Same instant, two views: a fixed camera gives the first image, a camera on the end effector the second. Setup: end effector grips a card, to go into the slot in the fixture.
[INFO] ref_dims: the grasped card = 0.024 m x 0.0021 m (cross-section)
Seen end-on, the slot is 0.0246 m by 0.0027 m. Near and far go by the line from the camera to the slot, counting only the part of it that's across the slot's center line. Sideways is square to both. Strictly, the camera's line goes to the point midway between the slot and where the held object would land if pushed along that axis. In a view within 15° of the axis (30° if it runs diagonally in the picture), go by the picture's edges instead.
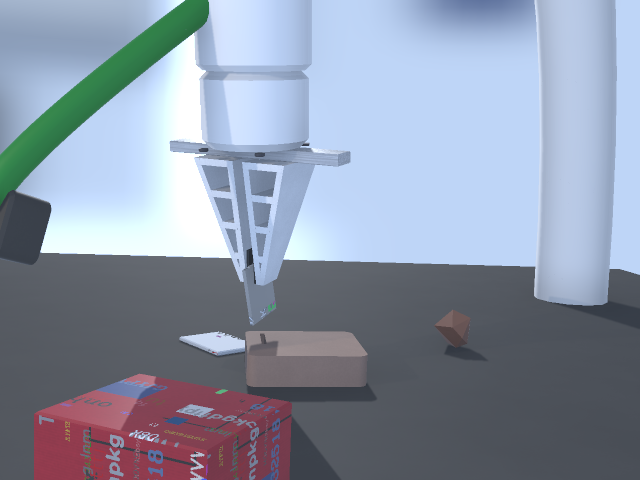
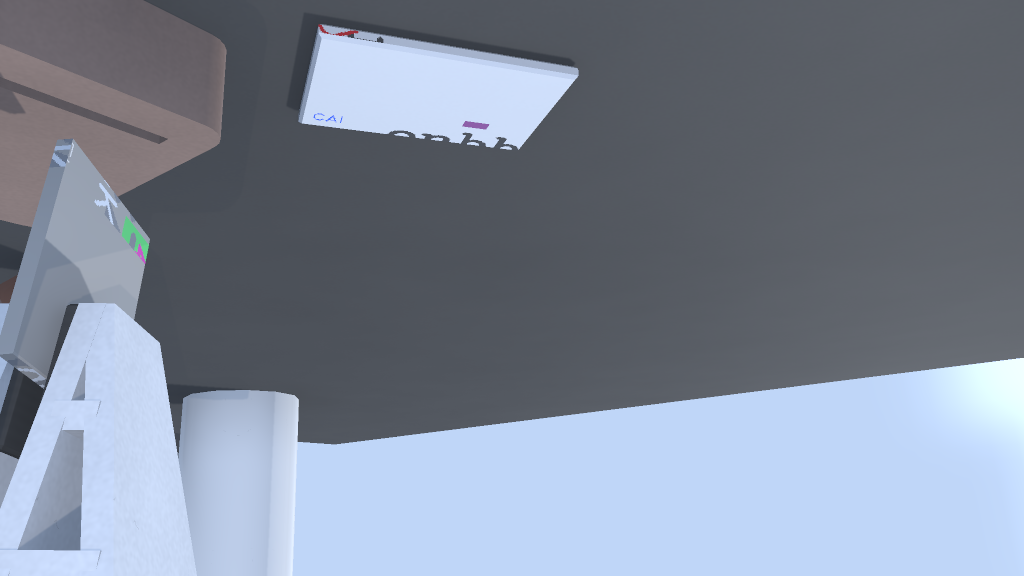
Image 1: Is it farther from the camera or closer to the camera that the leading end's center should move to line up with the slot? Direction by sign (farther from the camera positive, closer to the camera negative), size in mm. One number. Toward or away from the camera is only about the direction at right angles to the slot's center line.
-4.6

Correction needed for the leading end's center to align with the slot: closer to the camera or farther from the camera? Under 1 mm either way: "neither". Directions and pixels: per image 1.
Closer

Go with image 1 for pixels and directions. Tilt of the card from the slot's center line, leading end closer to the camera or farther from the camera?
Farther

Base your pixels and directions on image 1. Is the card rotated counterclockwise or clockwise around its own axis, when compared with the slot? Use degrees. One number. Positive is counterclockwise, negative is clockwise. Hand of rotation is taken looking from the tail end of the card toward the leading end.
-36

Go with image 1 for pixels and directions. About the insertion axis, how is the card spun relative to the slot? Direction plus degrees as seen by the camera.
CW 36°

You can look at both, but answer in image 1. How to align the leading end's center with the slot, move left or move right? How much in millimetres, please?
Right, 0.1 mm

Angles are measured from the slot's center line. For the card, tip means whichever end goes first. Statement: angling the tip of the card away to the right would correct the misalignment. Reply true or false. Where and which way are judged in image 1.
false
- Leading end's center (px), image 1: (263, 316)
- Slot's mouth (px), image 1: (263, 338)
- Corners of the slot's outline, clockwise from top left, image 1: (259, 333), (264, 333), (266, 343), (261, 343)
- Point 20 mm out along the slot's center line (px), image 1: (264, 302)
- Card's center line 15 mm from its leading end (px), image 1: (260, 291)
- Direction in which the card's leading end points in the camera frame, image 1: [0.11, 0.95, 0.29]
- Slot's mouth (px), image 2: (84, 112)
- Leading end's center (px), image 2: (108, 192)
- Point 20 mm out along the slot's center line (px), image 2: (68, 241)
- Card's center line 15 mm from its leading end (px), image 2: (87, 280)
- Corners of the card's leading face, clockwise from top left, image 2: (57, 138), (73, 137), (150, 238), (137, 239)
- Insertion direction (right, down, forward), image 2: [-0.05, -0.96, 0.28]
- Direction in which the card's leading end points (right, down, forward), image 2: [-0.07, -0.86, 0.51]
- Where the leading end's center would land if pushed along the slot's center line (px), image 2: (115, 124)
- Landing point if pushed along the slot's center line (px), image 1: (263, 336)
